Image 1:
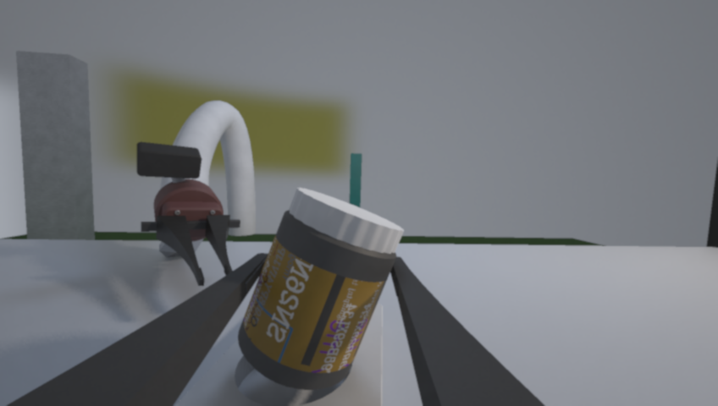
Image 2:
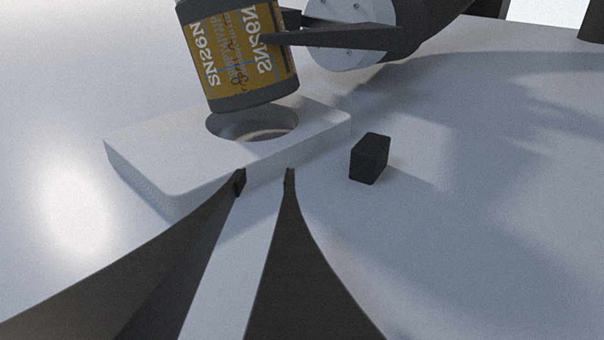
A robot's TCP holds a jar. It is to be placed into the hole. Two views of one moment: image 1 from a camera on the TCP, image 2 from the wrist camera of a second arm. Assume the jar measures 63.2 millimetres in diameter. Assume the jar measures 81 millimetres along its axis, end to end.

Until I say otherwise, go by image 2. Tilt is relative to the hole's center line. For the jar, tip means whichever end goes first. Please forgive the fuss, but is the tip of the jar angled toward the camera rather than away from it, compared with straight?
Yes
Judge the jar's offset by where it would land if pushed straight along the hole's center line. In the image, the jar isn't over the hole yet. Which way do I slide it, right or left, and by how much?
Left, 3.3 mm
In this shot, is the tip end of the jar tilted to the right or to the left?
It's tilted to the right.
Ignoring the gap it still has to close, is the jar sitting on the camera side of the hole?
No
